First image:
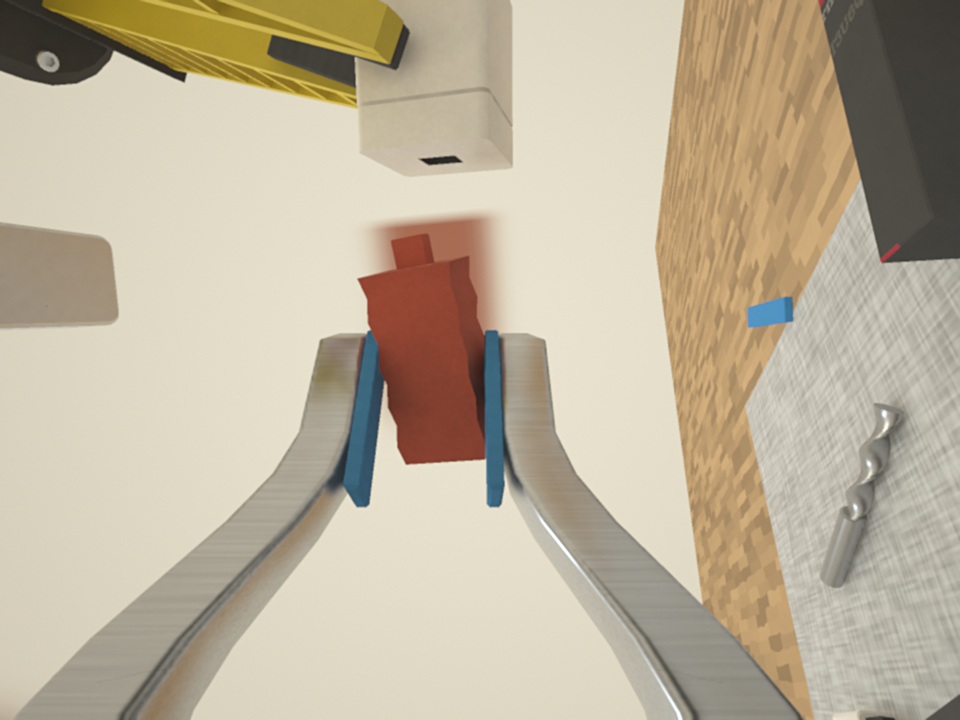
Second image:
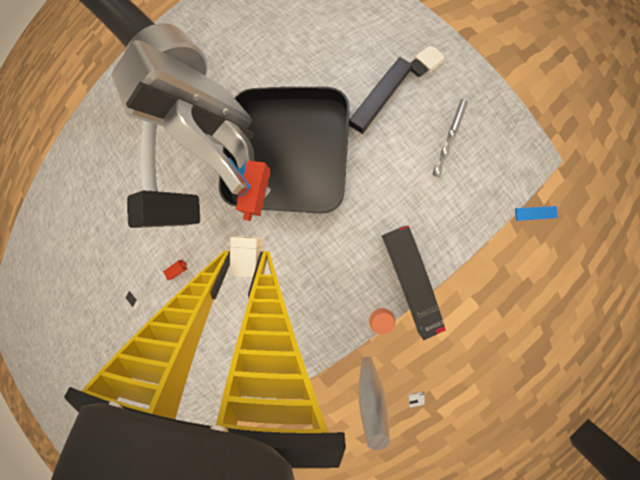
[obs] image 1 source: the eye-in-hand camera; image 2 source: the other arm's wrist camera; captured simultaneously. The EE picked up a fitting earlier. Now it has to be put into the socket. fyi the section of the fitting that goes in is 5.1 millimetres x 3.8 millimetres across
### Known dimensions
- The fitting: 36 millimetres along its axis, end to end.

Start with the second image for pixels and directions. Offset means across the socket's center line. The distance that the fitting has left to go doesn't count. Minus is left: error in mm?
-1.1 mm
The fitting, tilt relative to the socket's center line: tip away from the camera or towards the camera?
towards
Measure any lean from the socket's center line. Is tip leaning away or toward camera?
toward
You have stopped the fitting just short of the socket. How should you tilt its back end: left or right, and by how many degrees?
Left, 9°
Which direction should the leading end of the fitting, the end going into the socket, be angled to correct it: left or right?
right
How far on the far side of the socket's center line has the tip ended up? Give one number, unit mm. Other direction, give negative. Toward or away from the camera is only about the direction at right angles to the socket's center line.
-5.7
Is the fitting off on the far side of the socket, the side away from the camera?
No
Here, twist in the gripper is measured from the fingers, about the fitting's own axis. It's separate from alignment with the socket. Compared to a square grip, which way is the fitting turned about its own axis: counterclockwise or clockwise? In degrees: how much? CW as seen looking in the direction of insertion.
14° counterclockwise
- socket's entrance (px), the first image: (441, 160)
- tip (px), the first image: (409, 236)
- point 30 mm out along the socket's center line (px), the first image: (445, 358)
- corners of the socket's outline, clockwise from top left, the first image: (417, 158), (454, 155), (463, 162), (428, 165)
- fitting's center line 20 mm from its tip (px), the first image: (435, 358)
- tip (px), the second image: (246, 220)
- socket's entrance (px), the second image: (247, 237)
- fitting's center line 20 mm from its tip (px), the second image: (253, 189)
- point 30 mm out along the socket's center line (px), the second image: (250, 190)
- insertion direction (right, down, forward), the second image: [-0.05, 1.00, 0.07]
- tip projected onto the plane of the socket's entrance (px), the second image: (246, 237)
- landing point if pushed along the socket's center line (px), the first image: (407, 164)
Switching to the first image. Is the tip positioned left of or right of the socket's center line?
left
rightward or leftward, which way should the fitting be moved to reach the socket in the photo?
rightward
